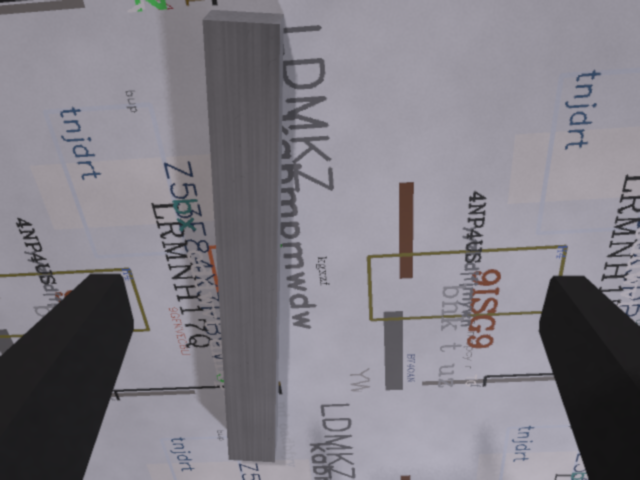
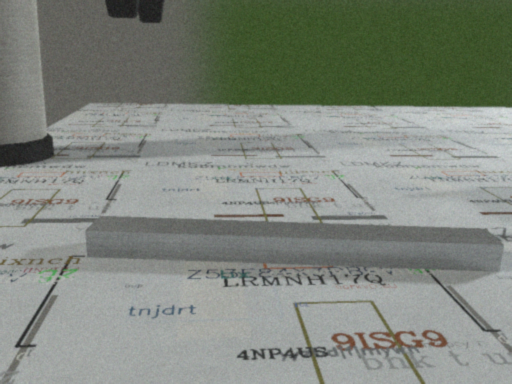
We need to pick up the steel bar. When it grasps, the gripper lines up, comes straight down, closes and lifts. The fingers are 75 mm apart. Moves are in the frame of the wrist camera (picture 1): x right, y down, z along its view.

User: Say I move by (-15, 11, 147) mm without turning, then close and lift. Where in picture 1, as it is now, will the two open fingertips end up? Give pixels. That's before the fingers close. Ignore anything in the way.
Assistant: (206, 288) and (377, 289)

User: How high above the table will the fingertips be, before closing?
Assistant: 9 mm

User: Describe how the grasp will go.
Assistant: It's held firmly, and lifts cleanly.

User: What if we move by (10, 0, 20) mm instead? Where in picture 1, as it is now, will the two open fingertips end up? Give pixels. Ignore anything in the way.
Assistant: (207, 289) and (555, 291)

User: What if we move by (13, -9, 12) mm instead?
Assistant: (213, 250) and (586, 251)

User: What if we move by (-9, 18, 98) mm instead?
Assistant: (195, 320) and (407, 321)

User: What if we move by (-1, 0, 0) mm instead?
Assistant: (121, 298) and (537, 301)

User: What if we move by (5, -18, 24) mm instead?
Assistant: (188, 207) and (527, 207)
